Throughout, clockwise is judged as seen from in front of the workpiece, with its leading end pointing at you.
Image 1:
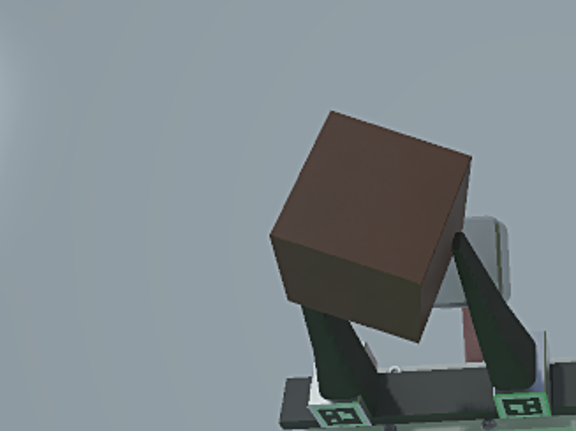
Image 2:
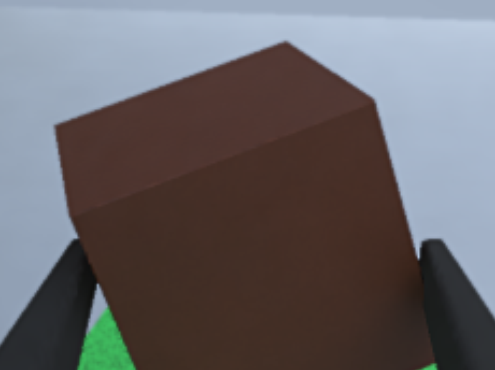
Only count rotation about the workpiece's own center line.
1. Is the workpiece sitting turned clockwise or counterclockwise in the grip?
clockwise
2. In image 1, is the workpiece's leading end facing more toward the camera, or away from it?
toward
